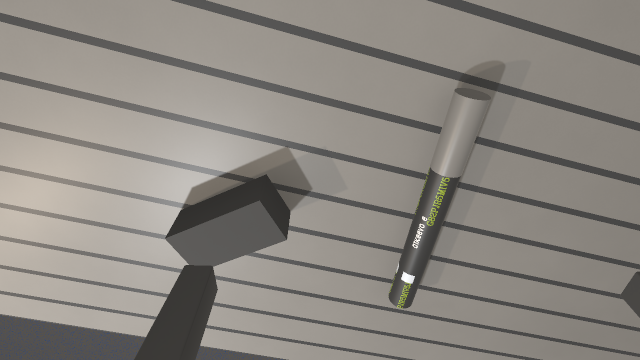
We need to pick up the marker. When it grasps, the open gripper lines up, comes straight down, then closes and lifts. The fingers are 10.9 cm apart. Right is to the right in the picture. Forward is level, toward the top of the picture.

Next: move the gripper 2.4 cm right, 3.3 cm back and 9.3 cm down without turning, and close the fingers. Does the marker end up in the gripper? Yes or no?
Yes
